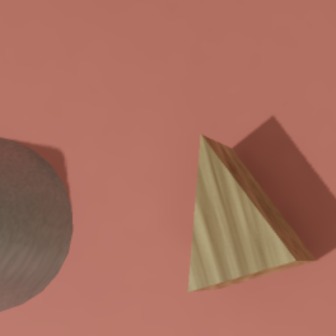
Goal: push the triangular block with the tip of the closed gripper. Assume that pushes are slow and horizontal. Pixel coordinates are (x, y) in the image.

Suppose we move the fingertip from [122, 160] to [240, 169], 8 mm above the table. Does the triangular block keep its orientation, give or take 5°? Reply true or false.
false
